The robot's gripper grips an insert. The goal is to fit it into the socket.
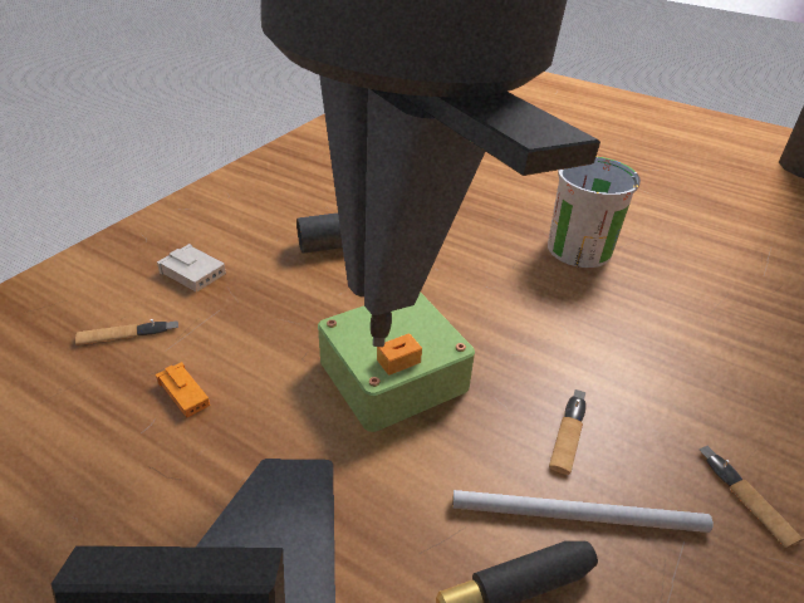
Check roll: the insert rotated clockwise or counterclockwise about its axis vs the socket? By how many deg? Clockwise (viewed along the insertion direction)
Unclear from this view: probably between 39 degrees clockwise and 4 degrees clockwise. A closer look or another angle would help.
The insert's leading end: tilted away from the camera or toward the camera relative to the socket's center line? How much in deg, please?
Toward, 3 degrees
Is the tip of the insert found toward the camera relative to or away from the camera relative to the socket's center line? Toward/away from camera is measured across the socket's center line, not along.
Toward
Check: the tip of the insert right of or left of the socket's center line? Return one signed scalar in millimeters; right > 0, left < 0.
-8.3
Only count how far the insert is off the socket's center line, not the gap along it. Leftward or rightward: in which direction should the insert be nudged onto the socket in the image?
Rightward
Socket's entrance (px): (399, 346)
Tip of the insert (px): (378, 346)
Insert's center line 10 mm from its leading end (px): (380, 326)
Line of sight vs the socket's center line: 46 degrees
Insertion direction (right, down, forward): [-0.03, 0.77, 0.63]
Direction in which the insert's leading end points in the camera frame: [-0.11, 0.80, 0.58]
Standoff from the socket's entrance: 3.0 mm
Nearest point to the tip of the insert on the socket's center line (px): (399, 340)
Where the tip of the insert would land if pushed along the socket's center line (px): (378, 351)
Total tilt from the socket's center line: 5 degrees
